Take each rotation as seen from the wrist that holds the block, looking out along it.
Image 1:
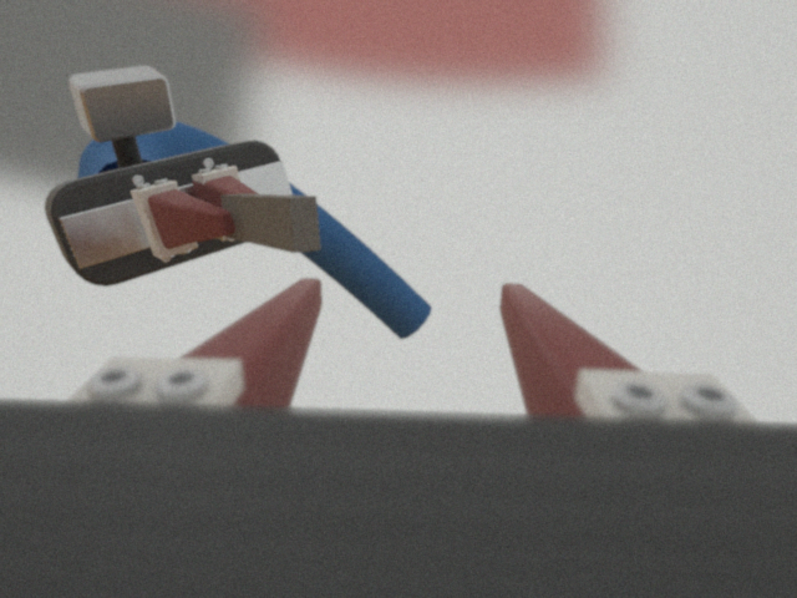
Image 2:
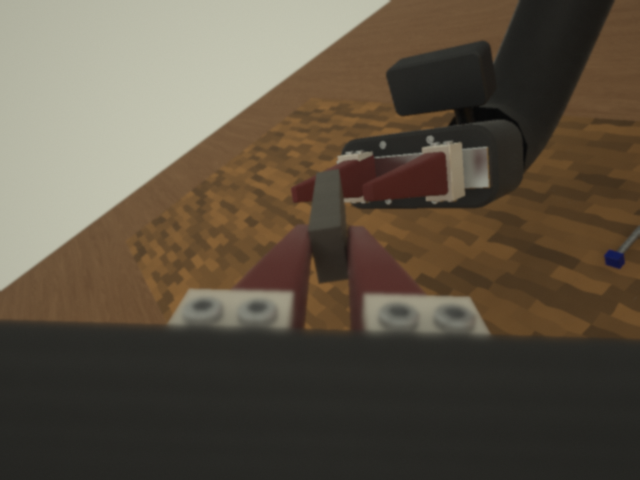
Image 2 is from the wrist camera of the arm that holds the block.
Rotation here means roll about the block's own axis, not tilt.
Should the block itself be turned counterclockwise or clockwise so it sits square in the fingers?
Clockwise
